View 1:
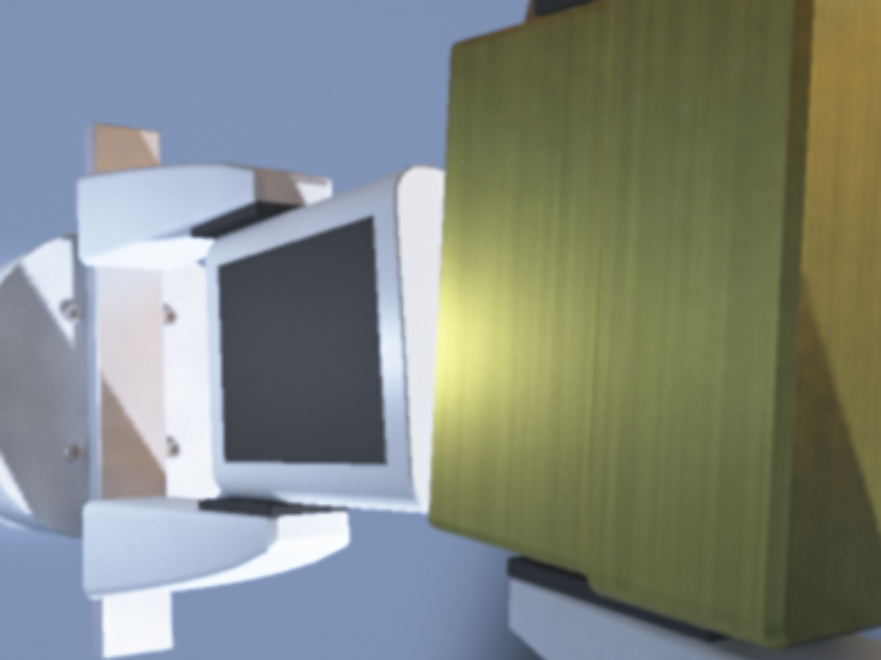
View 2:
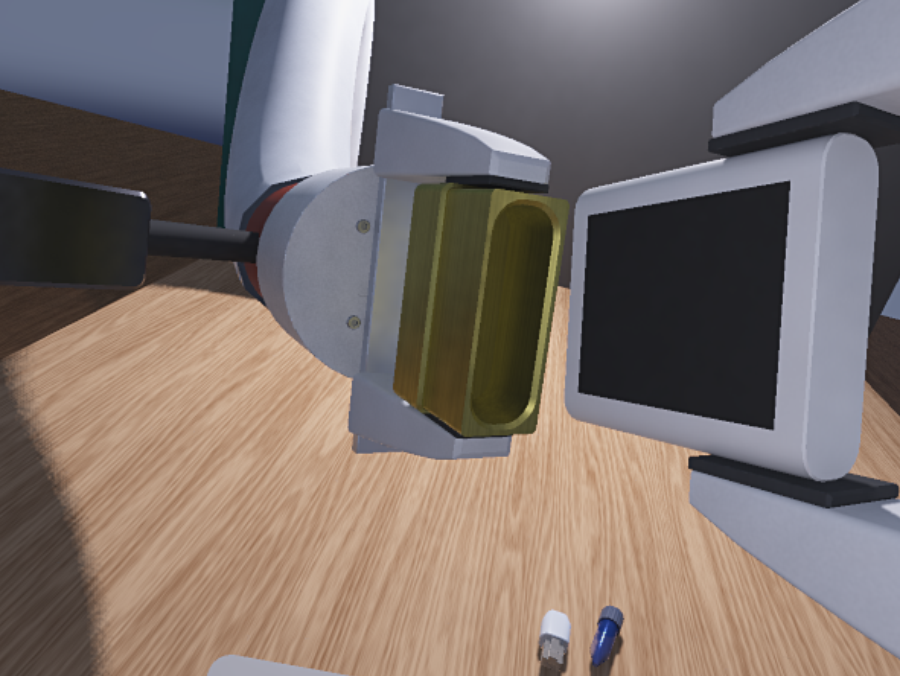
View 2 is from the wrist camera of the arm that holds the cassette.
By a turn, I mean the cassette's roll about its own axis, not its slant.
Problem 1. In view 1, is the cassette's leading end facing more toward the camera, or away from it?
Toward
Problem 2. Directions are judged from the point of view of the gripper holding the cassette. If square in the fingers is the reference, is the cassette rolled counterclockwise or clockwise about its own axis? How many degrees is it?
0°
